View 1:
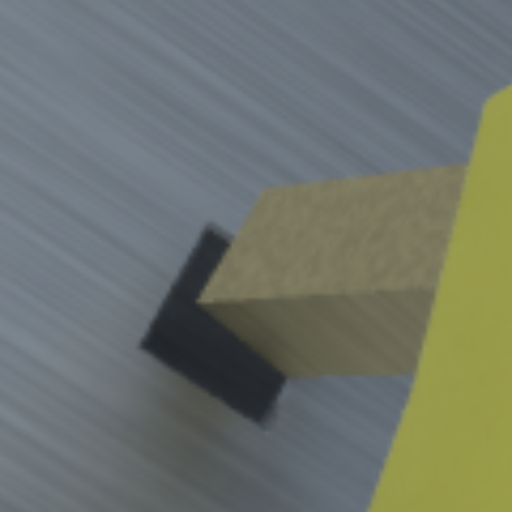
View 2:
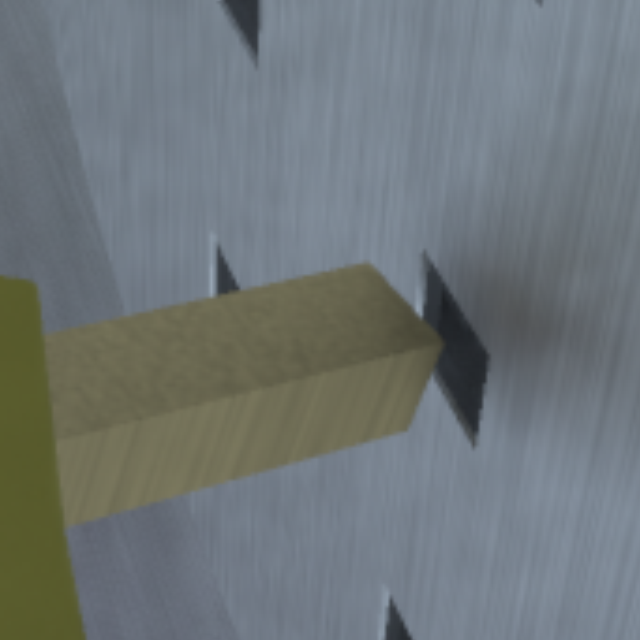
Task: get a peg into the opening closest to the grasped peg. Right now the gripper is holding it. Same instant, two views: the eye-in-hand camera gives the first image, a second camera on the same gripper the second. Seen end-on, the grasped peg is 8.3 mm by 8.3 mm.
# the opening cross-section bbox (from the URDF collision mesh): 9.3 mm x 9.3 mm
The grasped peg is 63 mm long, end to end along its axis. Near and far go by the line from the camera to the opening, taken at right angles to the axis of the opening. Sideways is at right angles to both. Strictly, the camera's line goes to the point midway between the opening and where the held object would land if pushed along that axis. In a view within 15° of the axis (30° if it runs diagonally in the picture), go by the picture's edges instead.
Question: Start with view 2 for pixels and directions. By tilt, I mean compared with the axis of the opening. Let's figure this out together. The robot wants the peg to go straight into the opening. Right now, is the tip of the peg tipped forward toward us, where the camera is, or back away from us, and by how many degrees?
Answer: Back away from us, 21 degrees.
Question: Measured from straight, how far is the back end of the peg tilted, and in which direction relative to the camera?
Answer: 21°, toward the camera
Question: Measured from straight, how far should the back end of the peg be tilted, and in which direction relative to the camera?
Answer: 21°, away from the camera
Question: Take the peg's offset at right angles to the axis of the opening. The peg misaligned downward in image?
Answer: No
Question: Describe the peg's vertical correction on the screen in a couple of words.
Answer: Move it down
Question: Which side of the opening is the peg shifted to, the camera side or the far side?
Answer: The far side, 1 mm.
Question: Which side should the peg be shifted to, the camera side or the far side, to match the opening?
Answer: The camera side, 1 mm.
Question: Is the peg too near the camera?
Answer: No
